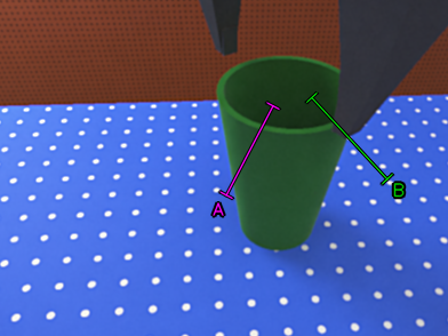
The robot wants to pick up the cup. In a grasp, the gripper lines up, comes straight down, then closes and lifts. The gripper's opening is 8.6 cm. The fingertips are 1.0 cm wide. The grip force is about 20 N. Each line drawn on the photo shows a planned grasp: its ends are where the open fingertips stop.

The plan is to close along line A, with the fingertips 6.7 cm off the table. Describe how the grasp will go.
It's held firmly, and lifts cleanly.
